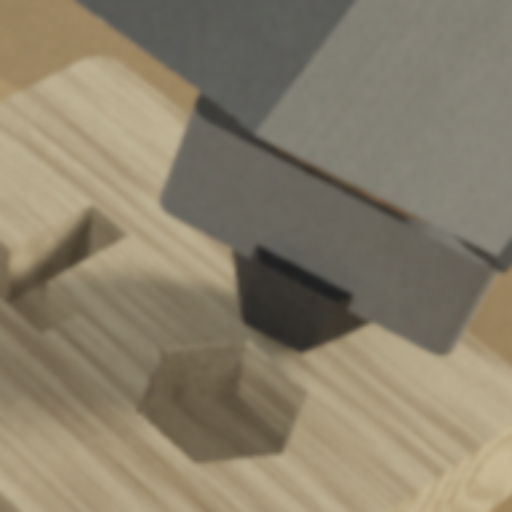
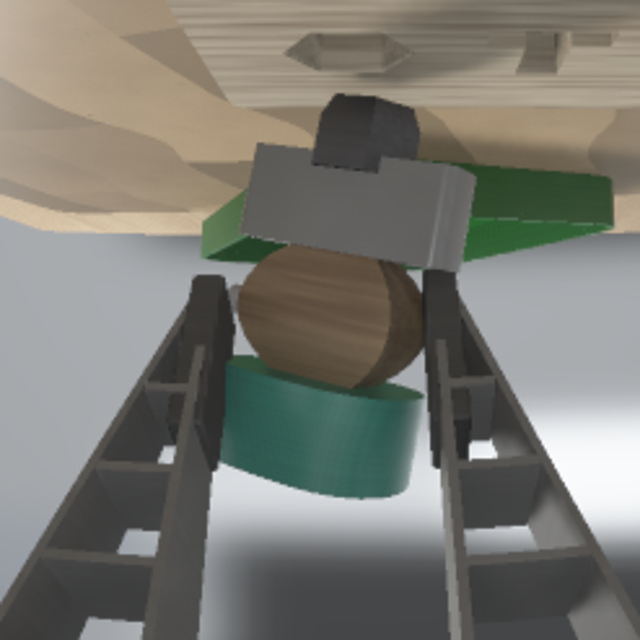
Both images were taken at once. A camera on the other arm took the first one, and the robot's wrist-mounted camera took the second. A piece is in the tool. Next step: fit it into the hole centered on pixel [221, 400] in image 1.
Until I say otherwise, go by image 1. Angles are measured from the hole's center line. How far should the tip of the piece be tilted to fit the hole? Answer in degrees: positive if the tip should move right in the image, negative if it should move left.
+11°

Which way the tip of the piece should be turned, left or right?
It should be turned to the right.

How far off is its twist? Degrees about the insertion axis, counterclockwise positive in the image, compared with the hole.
+24

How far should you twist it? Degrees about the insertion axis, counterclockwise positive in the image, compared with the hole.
-24

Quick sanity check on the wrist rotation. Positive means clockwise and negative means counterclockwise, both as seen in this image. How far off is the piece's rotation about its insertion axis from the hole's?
-24°

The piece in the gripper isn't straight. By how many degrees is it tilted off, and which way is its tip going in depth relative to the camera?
3°, tip away from the camera

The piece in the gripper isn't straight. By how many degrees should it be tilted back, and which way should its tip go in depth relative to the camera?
3°, tip toward the camera

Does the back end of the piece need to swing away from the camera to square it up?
Yes

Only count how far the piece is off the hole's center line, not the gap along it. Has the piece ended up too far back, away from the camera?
Yes

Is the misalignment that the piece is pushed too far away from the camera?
Yes

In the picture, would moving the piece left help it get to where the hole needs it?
Yes
